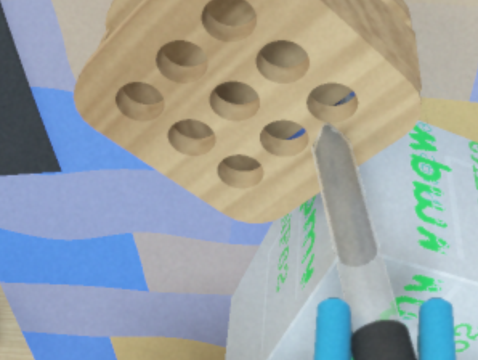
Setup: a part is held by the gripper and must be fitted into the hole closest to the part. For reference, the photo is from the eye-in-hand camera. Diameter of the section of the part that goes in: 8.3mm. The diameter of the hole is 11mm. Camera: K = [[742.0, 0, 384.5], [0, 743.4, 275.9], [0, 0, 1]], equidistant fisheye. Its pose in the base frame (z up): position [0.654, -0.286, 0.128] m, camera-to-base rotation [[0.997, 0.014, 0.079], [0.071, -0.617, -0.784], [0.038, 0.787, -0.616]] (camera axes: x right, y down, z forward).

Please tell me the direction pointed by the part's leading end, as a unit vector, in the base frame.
[-0.17, -0.04, -0.98]

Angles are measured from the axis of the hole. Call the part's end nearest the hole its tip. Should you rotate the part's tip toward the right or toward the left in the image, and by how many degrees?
Toward the right, 10°

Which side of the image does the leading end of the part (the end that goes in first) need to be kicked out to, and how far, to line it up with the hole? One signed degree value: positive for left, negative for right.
-10°

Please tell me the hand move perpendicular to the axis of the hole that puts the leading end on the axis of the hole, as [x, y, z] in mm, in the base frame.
[1.2, 3.5, 0.0]

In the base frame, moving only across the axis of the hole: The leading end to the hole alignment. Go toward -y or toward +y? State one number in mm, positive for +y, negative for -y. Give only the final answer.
3.5

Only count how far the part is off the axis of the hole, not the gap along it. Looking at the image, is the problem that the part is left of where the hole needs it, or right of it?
It's left of it.

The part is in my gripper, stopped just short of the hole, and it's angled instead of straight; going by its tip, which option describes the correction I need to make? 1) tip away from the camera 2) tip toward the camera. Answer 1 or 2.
2

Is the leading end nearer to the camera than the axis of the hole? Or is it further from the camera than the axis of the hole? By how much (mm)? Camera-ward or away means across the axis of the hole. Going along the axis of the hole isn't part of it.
3.5 mm further

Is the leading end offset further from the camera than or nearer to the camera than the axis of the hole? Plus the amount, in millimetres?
3.5 mm further

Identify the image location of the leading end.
[326, 126]

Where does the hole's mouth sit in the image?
[332, 103]

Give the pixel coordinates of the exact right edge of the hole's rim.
[358, 103]

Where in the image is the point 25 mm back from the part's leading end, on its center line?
[346, 207]

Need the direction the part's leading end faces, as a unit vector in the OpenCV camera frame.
[-0.21, -0.75, 0.62]

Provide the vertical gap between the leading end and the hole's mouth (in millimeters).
3.5

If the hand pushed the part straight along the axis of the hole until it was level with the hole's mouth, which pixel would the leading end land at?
[326, 115]
